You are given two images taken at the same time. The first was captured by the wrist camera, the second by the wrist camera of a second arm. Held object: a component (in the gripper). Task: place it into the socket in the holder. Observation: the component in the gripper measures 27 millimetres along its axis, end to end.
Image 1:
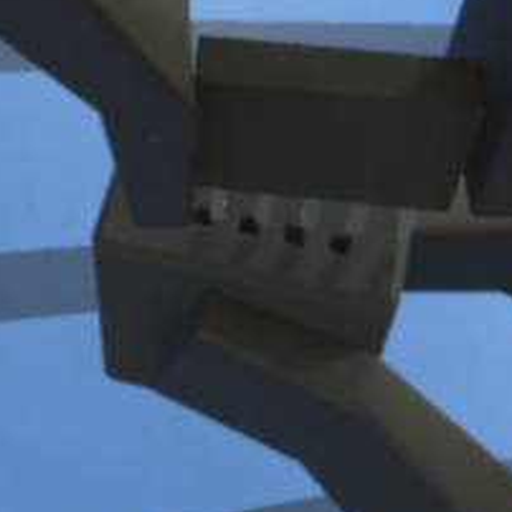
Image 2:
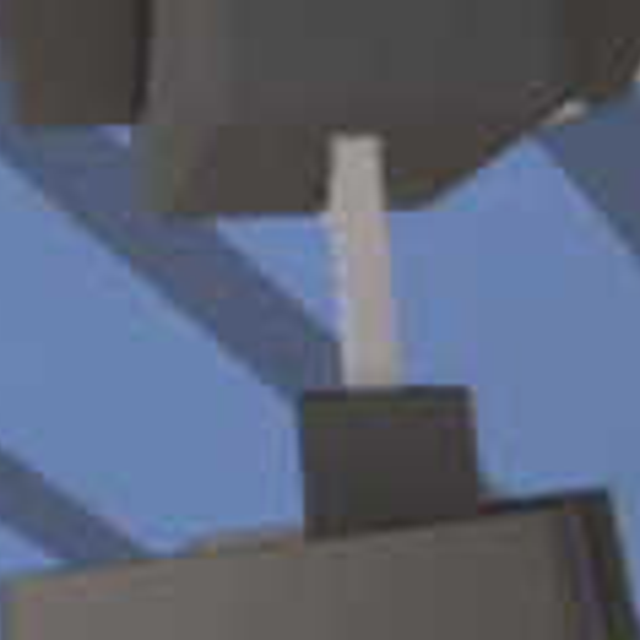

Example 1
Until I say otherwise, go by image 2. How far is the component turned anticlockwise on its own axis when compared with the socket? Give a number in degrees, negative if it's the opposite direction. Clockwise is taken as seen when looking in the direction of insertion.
7
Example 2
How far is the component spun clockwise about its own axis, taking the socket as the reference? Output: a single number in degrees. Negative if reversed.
-7
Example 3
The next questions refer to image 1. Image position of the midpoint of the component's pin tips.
(308, 223)
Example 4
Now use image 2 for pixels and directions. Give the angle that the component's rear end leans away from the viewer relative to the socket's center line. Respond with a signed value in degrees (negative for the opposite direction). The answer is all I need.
0
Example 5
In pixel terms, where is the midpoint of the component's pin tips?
(350, 175)
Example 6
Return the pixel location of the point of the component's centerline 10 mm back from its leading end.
(374, 427)
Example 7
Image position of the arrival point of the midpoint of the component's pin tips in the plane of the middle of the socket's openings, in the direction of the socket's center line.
(347, 152)
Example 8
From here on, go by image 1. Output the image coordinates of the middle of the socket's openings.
(248, 224)
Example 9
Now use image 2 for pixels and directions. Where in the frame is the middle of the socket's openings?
(355, 173)
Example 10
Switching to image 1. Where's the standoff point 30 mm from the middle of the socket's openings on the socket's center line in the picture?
(268, 48)
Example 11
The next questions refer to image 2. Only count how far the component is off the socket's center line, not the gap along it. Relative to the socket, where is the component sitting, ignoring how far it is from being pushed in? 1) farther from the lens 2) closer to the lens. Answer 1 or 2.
2
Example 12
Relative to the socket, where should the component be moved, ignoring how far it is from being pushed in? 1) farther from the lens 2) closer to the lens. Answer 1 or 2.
1
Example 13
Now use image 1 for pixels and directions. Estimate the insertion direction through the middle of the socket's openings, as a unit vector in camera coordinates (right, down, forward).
[0.03, 0.60, 0.80]
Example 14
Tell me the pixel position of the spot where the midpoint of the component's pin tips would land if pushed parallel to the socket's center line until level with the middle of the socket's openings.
(308, 227)
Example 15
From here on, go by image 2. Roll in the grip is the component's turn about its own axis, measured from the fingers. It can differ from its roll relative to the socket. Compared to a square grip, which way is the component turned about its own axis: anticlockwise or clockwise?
clockwise
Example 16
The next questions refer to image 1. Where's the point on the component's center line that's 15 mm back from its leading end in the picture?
(324, 143)
